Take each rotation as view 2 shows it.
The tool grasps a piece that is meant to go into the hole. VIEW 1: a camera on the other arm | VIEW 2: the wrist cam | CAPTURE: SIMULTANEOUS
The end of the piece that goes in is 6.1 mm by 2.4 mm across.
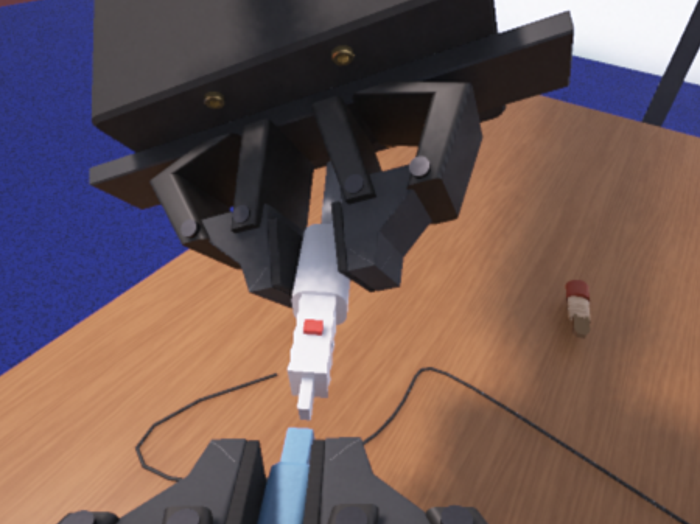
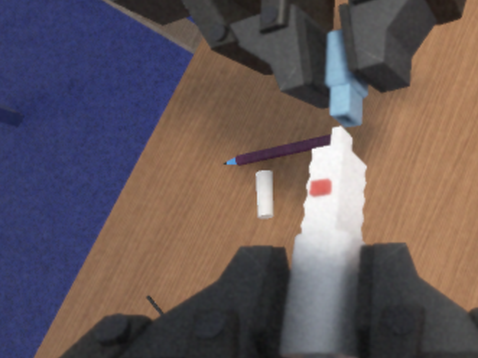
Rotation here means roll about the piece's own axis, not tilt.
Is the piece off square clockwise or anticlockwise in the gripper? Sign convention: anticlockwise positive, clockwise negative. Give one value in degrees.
+22.0
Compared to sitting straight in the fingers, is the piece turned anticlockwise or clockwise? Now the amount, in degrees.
anticlockwise, 22.0 deg
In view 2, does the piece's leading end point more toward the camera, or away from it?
away
